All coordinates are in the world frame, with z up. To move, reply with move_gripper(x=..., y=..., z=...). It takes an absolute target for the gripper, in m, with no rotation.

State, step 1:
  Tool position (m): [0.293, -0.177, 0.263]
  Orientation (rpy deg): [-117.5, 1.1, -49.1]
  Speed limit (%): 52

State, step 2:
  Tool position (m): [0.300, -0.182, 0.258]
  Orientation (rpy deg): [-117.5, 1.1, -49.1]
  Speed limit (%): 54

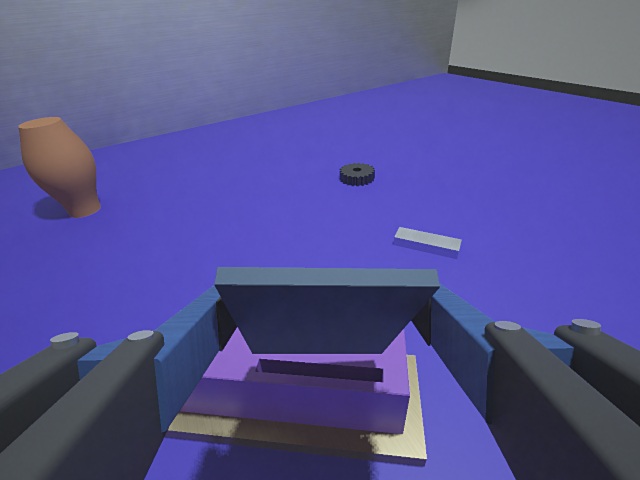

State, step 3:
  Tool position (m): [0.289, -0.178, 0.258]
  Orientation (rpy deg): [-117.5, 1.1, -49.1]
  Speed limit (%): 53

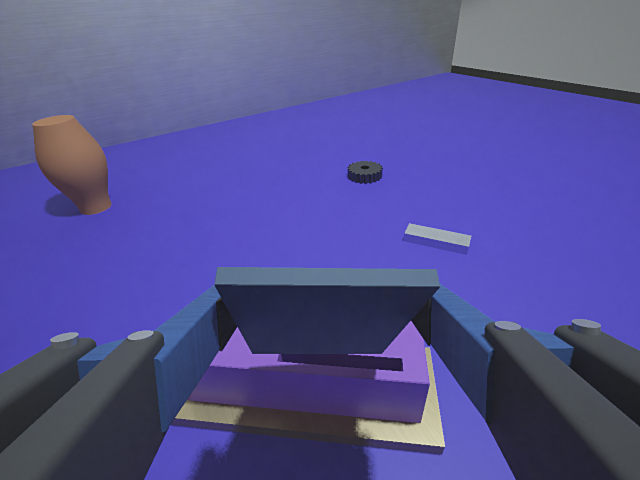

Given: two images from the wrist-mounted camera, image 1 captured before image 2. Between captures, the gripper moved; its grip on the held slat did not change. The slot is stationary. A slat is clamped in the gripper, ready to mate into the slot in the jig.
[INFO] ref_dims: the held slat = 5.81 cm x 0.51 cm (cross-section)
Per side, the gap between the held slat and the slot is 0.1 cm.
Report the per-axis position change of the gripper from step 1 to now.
[-0.004, -0.001, -0.005]
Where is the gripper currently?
[0.289, -0.178, 0.258]
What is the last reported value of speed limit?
53%
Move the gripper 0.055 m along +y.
move_gripper(x=0.289, y=-0.123, z=0.258)
